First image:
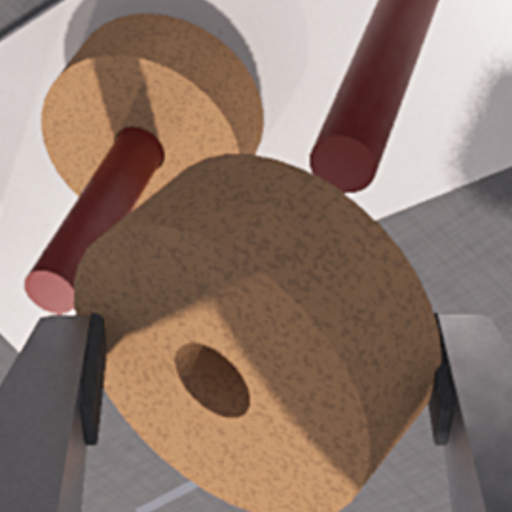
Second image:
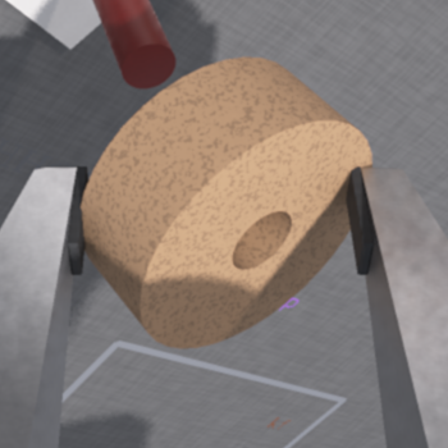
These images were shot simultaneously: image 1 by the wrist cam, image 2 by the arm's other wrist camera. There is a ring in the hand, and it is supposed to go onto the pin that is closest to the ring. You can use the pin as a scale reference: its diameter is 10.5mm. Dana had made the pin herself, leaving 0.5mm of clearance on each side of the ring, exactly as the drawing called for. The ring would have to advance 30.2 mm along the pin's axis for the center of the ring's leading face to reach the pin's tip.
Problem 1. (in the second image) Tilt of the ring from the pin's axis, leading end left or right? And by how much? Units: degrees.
left, 17°
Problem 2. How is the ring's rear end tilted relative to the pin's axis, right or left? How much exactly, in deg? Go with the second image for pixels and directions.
right, 17°
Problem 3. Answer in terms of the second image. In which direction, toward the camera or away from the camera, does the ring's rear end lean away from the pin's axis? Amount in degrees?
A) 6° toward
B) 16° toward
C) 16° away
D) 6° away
D
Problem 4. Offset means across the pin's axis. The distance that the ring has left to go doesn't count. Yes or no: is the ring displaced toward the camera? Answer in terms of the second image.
Yes
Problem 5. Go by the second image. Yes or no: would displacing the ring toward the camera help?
No
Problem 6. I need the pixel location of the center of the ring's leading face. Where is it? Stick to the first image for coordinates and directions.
(290, 302)
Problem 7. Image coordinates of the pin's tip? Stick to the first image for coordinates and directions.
(342, 165)
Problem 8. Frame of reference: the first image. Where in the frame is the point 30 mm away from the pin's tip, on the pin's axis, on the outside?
(290, 295)
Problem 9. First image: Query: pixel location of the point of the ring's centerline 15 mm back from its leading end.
(224, 368)
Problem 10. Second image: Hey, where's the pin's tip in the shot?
(149, 66)
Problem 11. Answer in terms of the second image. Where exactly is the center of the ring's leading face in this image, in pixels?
(196, 172)
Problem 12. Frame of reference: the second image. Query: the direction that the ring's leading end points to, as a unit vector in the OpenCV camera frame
[-0.57, -0.59, 0.57]
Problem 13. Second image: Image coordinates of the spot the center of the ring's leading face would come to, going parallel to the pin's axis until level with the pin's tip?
(148, 62)
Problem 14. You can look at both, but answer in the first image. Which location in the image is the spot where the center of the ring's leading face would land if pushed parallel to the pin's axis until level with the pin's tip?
(342, 171)
